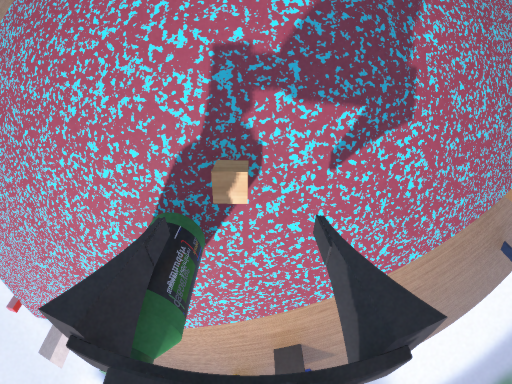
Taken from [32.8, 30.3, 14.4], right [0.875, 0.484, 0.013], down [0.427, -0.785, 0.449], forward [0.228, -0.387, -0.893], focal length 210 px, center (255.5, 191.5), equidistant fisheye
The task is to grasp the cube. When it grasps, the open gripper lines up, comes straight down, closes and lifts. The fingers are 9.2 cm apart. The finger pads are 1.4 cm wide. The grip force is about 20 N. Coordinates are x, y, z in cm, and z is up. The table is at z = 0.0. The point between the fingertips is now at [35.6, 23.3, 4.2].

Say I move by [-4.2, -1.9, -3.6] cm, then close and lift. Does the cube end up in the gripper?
No

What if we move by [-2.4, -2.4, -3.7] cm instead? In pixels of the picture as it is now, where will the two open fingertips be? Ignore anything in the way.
[150, 208] and [259, 207]

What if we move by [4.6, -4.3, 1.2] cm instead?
[207, 298] and [328, 293]

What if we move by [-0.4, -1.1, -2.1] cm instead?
[168, 218] and [293, 216]
